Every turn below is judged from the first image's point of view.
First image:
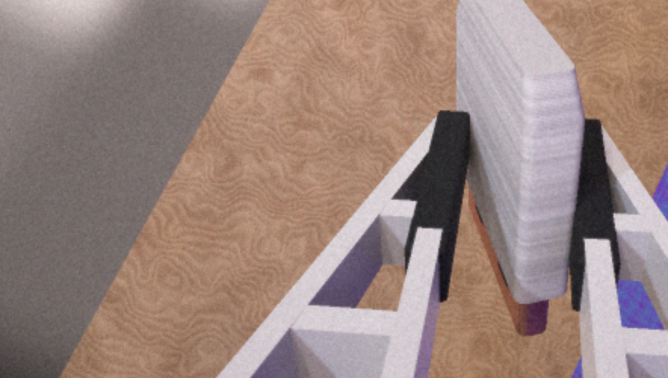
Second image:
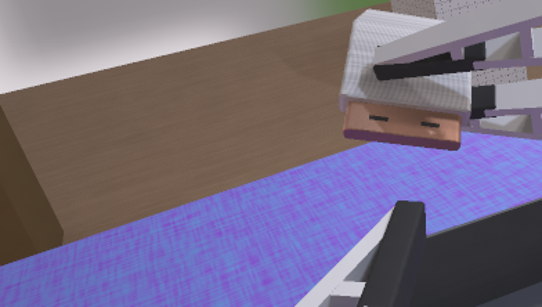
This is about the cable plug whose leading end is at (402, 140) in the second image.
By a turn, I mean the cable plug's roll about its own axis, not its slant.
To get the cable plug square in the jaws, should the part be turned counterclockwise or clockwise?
clockwise
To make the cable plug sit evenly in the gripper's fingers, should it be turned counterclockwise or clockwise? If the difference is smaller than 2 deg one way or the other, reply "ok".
clockwise
